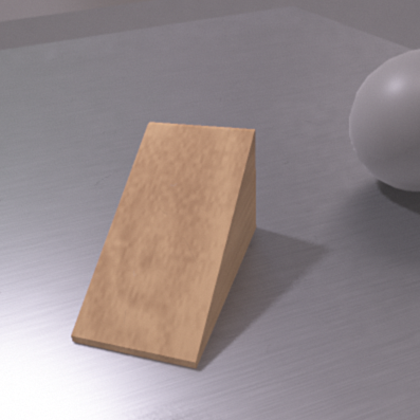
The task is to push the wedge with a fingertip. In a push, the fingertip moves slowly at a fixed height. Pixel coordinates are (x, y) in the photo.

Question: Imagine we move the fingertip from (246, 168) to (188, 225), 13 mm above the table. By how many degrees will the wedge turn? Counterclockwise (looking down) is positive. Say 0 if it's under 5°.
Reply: 0
